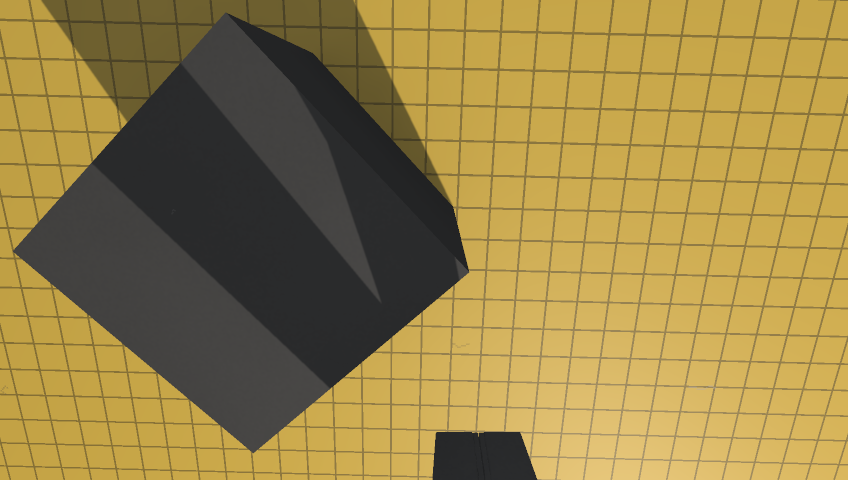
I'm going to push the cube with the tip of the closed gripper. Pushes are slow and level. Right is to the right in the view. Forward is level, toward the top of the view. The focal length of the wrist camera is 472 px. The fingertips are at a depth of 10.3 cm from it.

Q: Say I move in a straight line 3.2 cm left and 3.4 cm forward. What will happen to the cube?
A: It slides along with almost no turn.
